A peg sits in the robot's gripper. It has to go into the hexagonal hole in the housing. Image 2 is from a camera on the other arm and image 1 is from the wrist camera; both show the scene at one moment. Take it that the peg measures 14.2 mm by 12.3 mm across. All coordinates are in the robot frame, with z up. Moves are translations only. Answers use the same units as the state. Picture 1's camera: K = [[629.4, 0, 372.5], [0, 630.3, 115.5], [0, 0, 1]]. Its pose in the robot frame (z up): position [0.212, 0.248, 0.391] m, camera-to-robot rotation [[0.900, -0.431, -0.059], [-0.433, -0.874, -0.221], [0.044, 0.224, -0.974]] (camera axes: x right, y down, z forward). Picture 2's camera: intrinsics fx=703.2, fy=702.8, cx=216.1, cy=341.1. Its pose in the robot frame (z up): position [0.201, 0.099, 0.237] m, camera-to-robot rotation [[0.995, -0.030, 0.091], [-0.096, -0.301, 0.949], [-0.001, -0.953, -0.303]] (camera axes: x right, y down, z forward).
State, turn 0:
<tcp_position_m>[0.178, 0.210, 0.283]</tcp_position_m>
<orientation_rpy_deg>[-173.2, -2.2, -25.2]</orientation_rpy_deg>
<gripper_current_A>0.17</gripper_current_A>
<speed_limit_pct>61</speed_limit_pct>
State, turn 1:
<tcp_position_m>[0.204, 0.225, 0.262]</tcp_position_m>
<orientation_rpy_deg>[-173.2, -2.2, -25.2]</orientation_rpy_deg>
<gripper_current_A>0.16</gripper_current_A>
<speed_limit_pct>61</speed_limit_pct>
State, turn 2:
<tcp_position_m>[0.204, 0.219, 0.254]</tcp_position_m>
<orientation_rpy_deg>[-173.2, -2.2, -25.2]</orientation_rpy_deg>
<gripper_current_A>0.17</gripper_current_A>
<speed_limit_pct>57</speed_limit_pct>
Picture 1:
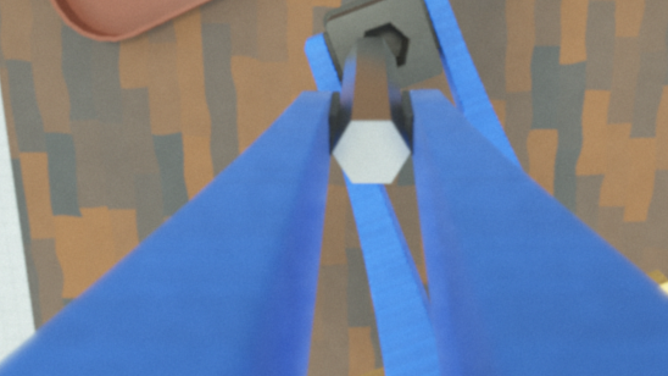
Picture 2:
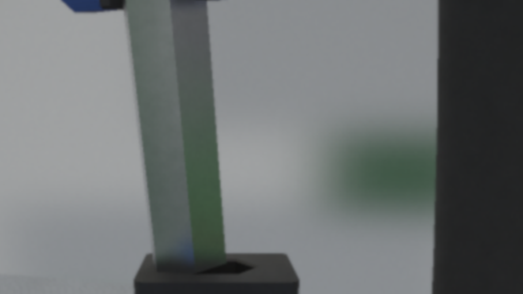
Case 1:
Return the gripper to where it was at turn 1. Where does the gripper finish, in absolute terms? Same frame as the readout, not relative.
[0.204, 0.225, 0.262]
